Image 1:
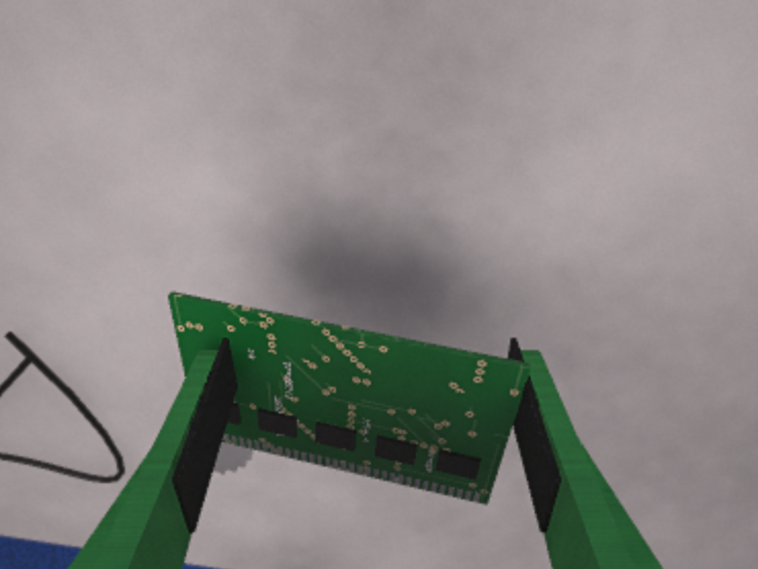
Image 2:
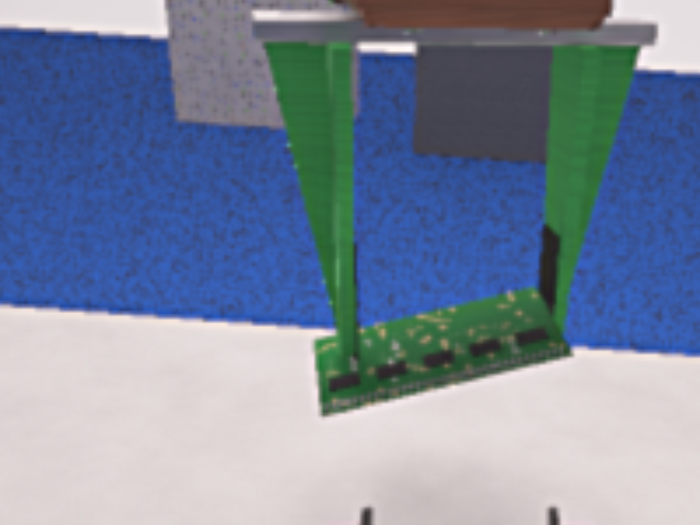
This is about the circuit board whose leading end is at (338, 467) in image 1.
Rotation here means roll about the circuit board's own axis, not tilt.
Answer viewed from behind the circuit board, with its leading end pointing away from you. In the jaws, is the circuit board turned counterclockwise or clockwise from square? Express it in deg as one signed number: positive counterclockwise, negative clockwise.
-13
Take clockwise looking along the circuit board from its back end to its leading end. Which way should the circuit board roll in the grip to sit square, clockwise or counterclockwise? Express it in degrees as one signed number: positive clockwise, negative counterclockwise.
-13
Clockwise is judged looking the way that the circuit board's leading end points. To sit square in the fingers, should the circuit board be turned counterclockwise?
yes
